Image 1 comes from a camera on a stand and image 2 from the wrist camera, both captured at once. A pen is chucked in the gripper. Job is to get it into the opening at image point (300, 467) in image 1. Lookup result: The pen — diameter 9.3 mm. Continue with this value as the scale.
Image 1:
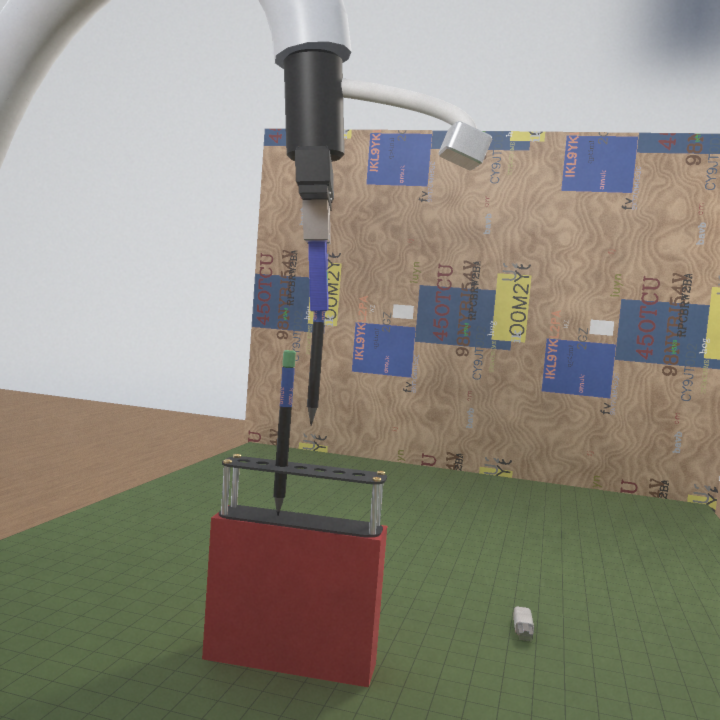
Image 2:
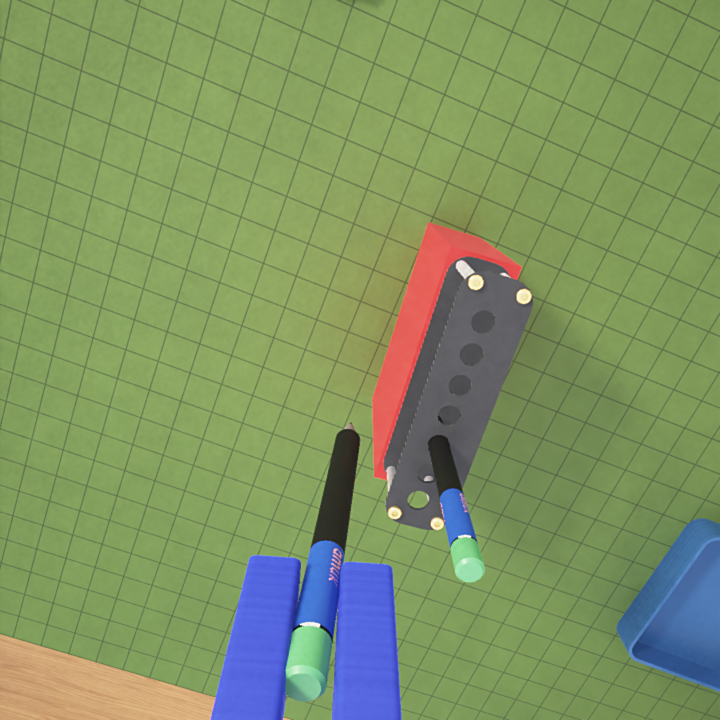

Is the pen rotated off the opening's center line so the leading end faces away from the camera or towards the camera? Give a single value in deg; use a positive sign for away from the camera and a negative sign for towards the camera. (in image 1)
-3

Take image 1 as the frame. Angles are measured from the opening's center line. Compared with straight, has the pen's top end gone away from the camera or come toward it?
Away

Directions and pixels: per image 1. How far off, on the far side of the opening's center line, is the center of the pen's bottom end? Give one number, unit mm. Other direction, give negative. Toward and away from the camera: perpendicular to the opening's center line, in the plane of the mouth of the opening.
42.8

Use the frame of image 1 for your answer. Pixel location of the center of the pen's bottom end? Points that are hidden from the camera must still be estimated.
(311, 425)

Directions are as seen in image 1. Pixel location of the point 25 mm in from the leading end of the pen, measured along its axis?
(313, 394)

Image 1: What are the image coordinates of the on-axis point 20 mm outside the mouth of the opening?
(302, 441)

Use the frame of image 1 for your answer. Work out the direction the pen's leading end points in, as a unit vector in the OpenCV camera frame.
[-0.08, 1.00, 0.02]

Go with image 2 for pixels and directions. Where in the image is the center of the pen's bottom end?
(350, 423)

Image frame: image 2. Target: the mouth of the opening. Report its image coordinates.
(449, 416)

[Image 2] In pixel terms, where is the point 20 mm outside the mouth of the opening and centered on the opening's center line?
(455, 436)

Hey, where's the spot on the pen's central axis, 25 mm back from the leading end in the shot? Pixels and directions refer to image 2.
(345, 452)

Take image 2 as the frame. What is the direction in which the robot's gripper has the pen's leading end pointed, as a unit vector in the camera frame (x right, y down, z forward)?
[0.05, -0.31, 0.95]

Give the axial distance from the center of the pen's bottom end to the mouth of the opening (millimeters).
24.5

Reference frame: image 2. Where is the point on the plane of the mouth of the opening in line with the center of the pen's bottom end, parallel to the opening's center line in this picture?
(352, 399)

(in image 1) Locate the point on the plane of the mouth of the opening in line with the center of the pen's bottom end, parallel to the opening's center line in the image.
(308, 455)

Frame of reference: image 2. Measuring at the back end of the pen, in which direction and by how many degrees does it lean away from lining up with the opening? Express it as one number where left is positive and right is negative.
+3°

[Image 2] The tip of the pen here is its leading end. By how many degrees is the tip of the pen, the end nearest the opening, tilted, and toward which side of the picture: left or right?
3° to the right
